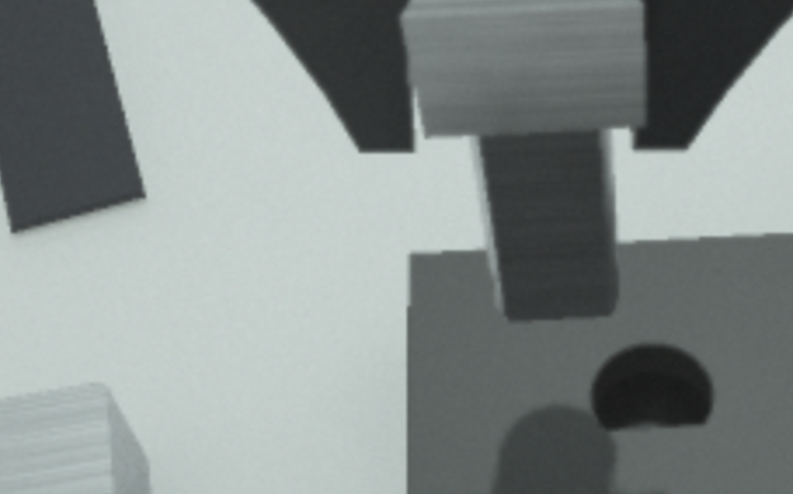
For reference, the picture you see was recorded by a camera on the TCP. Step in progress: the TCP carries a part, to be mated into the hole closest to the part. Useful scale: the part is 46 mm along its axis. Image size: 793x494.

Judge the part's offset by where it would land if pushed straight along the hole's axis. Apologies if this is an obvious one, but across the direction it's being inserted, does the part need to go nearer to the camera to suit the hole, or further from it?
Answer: nearer
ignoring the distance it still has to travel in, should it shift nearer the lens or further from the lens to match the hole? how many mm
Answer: nearer the lens, 0.8 mm
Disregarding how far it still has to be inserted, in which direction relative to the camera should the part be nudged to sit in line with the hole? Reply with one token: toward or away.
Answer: toward
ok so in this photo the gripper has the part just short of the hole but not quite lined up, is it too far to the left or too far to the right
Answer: too far to the left
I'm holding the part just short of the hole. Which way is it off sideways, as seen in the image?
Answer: Left.
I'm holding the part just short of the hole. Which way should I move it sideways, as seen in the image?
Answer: Right.
